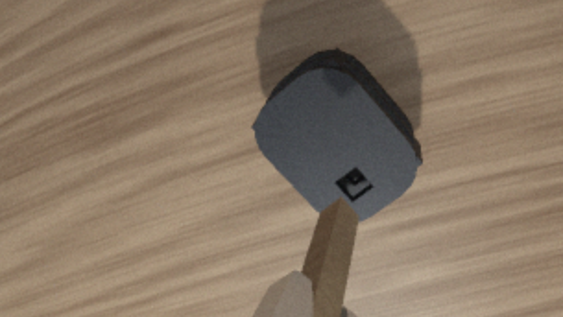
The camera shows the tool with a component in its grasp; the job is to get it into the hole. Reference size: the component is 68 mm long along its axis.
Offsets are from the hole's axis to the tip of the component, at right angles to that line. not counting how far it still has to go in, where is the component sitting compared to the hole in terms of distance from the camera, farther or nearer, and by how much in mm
nearer, 3.5 mm
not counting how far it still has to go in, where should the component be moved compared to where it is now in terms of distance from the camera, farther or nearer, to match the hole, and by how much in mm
farther, 3.5 mm
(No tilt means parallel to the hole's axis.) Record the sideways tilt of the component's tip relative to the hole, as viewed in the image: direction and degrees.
Right, 2°
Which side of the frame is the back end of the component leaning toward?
Left
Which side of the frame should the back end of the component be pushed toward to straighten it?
Right
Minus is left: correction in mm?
3.5 mm
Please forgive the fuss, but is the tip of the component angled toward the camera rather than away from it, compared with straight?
No
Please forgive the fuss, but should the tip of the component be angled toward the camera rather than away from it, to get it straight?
Yes
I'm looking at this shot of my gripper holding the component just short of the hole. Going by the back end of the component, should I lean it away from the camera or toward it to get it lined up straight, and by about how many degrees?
Away from the camera, 2°
